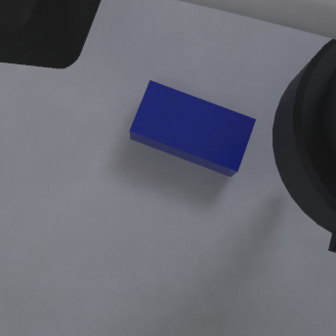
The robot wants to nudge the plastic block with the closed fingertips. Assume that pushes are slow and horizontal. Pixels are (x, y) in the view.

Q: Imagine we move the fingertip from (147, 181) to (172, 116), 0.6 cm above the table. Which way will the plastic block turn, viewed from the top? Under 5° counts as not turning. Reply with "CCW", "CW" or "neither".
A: CW
